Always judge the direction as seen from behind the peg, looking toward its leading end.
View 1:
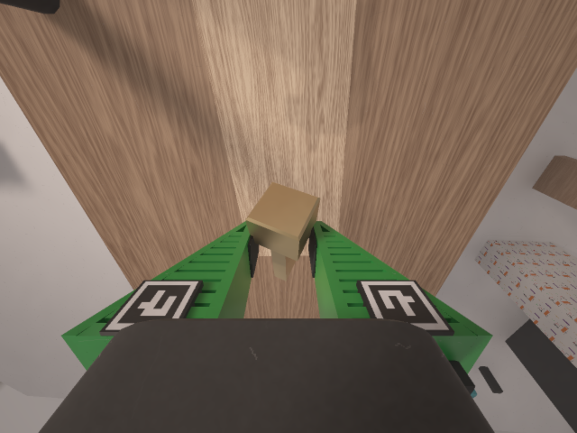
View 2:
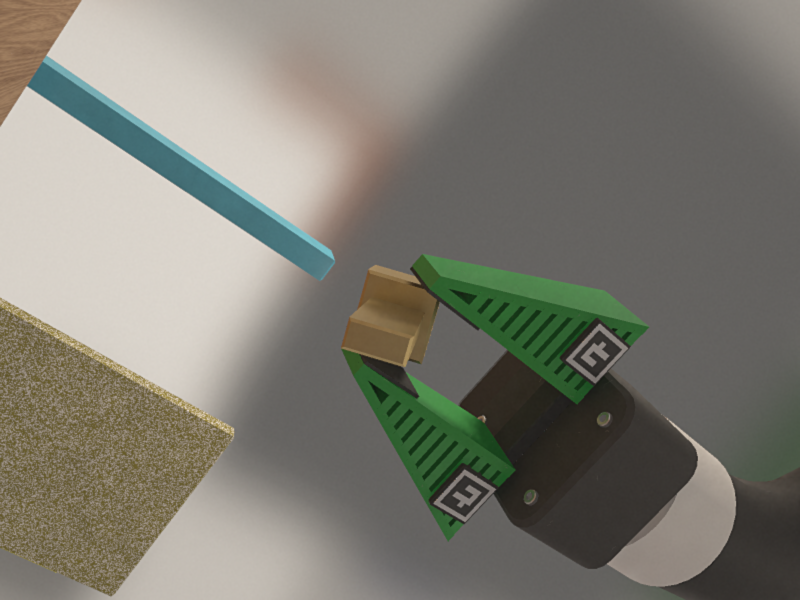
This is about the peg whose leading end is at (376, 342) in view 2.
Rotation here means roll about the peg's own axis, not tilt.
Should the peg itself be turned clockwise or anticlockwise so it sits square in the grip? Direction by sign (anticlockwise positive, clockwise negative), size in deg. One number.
25
